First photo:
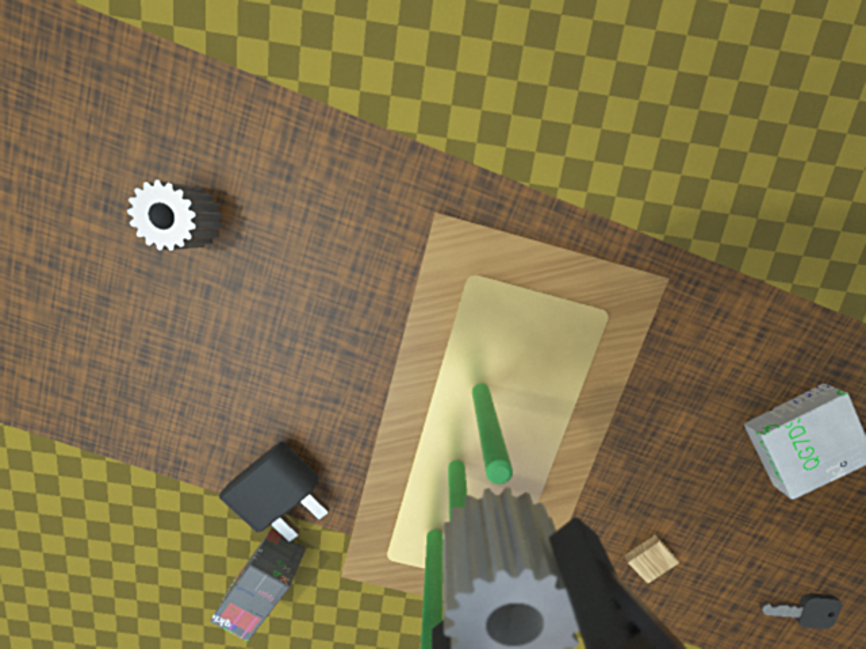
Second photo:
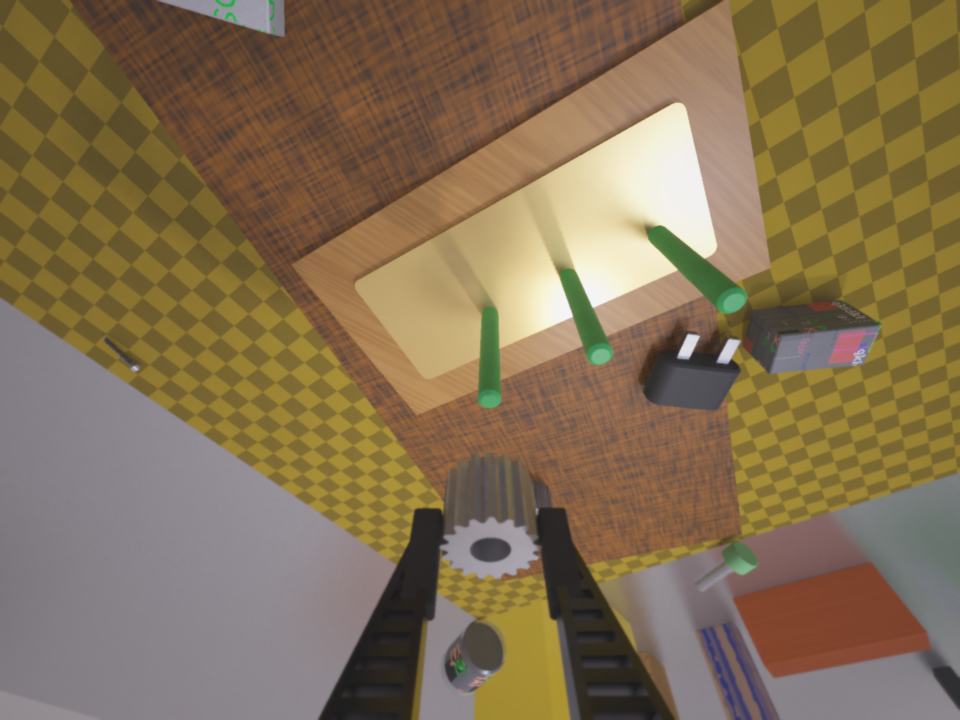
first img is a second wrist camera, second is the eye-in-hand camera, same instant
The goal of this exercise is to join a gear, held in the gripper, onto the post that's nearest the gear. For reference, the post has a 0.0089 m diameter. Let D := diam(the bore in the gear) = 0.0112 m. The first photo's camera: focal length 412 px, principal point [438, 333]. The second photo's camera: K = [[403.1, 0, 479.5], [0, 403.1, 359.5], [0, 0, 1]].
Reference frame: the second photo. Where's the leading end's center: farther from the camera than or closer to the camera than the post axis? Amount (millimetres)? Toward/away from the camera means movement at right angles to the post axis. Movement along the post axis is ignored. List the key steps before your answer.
The second photo: leading end at [488, 483], post at [489, 401]
The first photo: leading end at [498, 534], post at [499, 474]
Let g be the gap along the axis, d the offset away from the second photo's camera, and s the offset to the right in the second photo
s ≈ 0.0 mm
In the second photo it looks 25.7 mm out along the axis: 0.64 g + 0.77 d = 25.7
In the first photo it looks 13.2 mm out along the axis: 0.56 g - 0.7 d + 0.45 s = 13.2
Solving: g = 32.0 mm, d = 6.8 mm
Answer: 6.8 mm farther
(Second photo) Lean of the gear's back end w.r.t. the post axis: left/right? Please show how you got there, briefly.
Leading end at [488, 483]
20 mm back along its center line: [490, 540]
If it were straight, that would be at [488, 542]
The difference has a component of 2.0 px right
At about 3.65 px/mm, that's 2.0 / 3.65 = 0.5 mm
Its back end leans asin(0.5 / 20) = 1° that way, so its leading end points left
Answer: right
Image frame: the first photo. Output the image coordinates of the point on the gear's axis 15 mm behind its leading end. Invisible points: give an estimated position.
[508, 588]
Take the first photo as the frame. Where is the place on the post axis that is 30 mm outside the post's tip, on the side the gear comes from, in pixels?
[516, 544]
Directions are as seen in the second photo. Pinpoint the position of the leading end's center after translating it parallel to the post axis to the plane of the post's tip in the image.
[489, 414]
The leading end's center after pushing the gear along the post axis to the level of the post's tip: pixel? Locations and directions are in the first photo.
[485, 462]
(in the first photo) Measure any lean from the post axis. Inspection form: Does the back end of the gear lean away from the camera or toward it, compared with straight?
The back end leans 3° away from the camera.
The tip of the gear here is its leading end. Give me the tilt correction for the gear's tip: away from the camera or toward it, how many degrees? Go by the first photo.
Away from the camera, 3°
